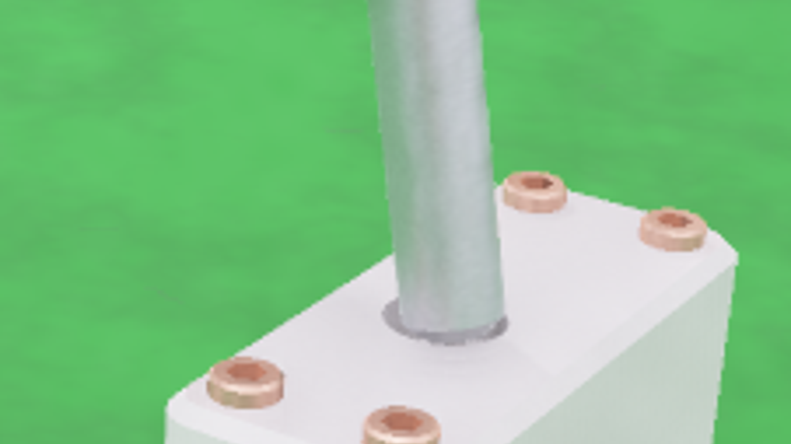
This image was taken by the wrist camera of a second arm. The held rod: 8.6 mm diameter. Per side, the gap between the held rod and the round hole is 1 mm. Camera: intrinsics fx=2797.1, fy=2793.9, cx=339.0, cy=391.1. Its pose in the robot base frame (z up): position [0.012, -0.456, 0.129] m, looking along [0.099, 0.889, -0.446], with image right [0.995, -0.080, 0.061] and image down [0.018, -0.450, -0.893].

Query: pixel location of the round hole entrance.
[445, 317]

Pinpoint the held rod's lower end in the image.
[455, 332]

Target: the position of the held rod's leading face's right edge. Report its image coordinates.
[489, 329]

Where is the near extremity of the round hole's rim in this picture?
[442, 345]

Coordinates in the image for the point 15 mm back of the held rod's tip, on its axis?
[437, 153]

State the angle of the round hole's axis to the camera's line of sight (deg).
65.2

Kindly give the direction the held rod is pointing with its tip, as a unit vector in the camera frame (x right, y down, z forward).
[0.11, 0.95, 0.31]

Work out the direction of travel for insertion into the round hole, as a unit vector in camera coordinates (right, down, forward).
[-0.06, 0.89, 0.45]

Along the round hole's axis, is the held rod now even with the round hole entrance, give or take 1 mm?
yes

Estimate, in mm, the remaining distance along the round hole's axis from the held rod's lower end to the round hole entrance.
1 mm

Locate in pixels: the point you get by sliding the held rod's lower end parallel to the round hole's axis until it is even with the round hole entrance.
[454, 341]

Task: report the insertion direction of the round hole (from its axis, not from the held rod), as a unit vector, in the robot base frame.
[0.00, 0.00, -1.00]

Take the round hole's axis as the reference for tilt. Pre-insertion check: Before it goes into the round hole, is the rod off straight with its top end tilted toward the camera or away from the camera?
Its top end is tilted 8.0° away from the camera.

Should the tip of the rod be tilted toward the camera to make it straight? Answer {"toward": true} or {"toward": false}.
{"toward": false}

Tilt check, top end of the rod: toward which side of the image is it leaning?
Left

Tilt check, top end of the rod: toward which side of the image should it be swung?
Right

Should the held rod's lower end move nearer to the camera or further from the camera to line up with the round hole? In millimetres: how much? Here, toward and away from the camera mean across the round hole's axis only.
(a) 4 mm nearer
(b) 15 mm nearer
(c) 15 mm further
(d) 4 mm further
d

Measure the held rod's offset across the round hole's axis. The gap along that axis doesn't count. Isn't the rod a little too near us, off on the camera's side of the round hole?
Yes

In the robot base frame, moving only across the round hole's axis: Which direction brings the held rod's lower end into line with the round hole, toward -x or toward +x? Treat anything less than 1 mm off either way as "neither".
neither

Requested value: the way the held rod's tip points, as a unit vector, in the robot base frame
[0.15, -0.16, -0.97]

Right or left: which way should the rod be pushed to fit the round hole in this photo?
It should be pushed to the left.

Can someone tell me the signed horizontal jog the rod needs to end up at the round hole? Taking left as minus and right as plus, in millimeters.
-1 mm

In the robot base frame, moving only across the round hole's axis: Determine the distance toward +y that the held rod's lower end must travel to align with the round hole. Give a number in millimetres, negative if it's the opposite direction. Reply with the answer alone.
4

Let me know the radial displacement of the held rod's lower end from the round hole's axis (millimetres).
4

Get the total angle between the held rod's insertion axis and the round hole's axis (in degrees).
13.0
